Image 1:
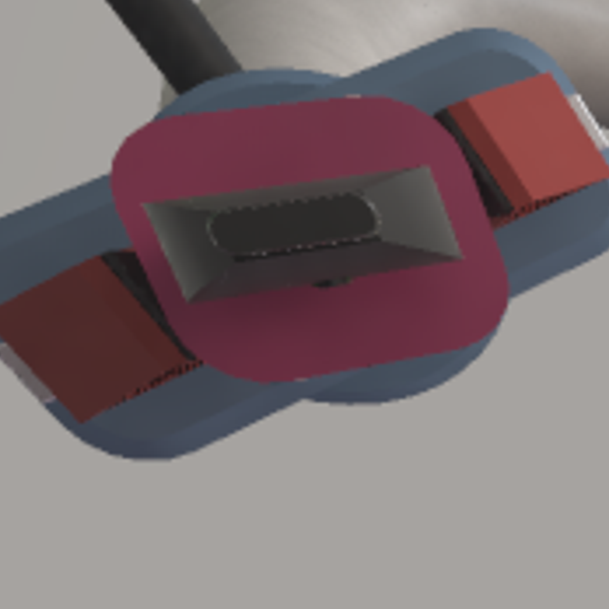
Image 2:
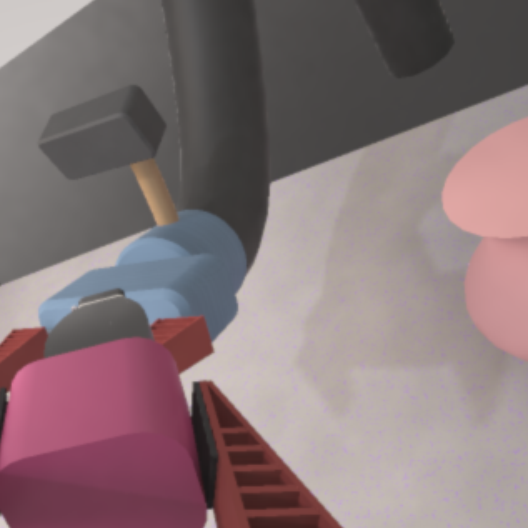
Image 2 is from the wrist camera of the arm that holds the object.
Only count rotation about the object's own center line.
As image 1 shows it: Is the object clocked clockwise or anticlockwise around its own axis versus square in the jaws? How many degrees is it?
16 degrees clockwise
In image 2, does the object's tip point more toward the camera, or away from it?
Away
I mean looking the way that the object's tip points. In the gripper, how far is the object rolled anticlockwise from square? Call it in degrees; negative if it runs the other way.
16
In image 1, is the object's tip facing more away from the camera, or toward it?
Toward
